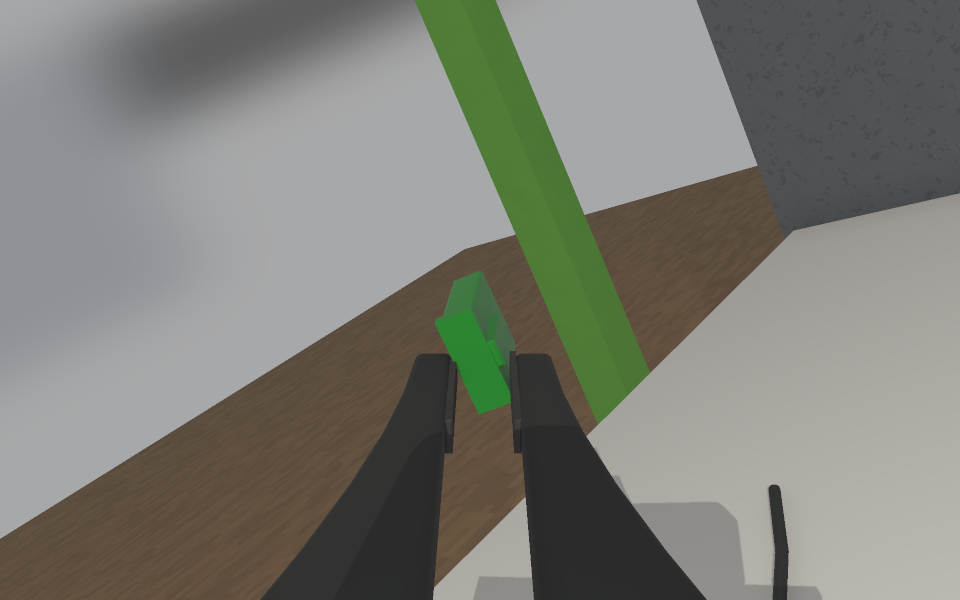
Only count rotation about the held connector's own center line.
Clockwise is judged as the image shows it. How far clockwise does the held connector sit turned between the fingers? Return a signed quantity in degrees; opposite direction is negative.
-24.1

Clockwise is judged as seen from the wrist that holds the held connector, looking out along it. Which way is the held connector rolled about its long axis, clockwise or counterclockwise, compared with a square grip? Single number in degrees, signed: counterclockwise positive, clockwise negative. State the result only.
24.1

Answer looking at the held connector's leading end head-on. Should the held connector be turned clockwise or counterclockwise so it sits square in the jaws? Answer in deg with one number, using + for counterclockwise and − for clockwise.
24.1

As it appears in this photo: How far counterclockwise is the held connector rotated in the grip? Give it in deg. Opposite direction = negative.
24.1
